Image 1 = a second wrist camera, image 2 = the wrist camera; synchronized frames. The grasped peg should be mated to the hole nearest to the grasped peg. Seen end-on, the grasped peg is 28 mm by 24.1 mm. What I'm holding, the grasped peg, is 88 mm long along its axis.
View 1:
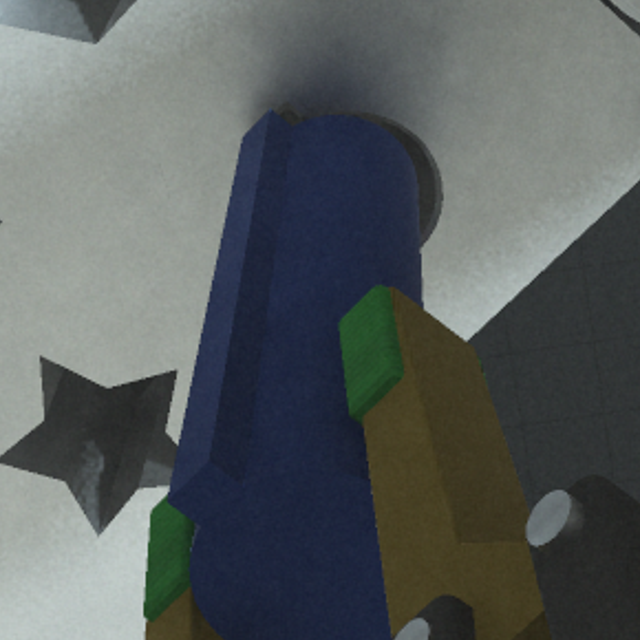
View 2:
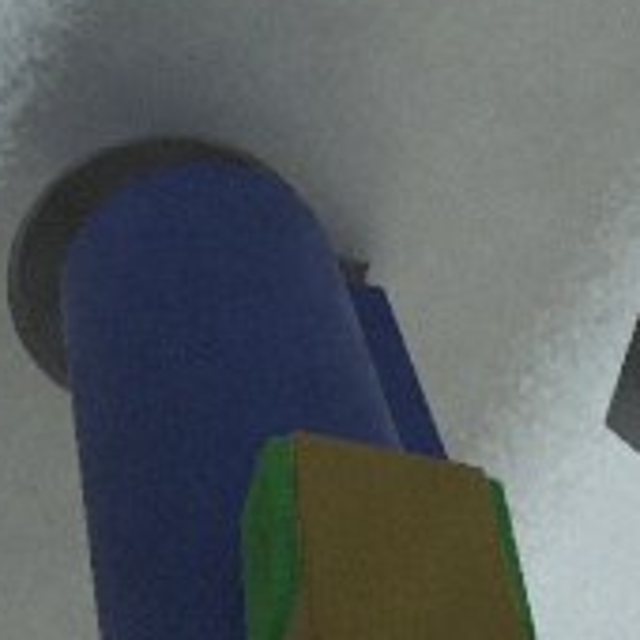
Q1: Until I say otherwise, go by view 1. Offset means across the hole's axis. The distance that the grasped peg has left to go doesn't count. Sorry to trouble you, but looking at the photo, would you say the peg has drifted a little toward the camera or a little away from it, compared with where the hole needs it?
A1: toward

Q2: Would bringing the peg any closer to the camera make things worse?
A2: Yes

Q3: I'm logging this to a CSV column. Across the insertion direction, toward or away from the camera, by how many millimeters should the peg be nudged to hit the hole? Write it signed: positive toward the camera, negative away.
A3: -1.6

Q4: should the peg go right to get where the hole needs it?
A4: yes
